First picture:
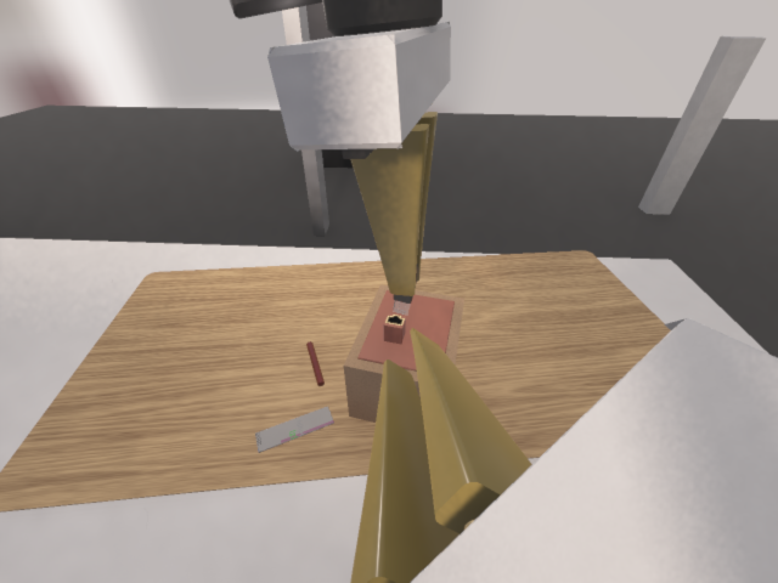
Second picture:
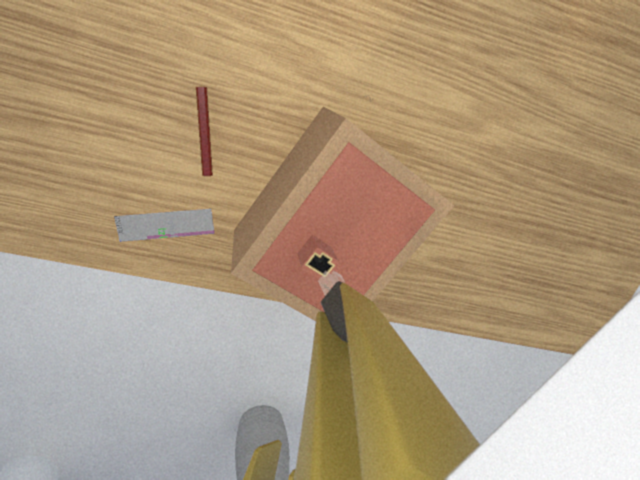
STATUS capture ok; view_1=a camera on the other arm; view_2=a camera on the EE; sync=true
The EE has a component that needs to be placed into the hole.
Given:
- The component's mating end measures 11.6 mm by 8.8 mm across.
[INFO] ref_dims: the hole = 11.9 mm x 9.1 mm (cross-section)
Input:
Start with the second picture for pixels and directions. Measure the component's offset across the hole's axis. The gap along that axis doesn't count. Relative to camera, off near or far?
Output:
Far
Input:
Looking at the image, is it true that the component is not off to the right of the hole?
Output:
No
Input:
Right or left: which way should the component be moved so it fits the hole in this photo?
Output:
left
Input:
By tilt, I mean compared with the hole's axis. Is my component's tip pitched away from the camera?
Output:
No.
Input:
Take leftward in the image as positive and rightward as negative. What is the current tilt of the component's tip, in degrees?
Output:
3.6°
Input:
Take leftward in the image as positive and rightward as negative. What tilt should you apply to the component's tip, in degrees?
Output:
-3.6°
